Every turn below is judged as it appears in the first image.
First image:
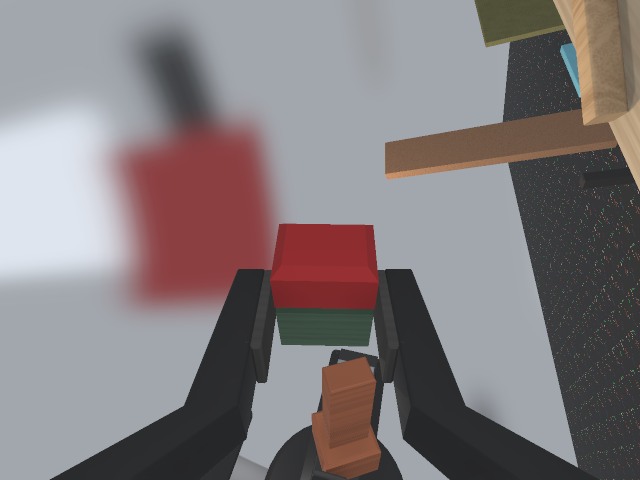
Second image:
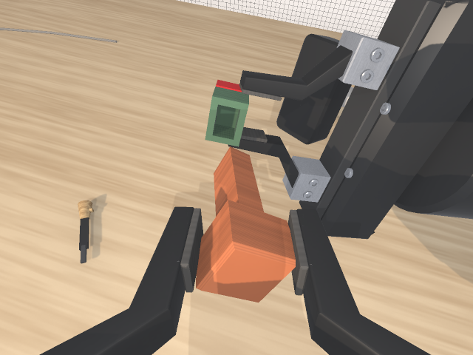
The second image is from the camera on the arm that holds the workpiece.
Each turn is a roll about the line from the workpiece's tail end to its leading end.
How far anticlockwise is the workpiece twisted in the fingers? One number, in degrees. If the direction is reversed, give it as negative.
30
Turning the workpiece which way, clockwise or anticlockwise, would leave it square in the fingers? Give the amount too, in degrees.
Clockwise, 30 degrees
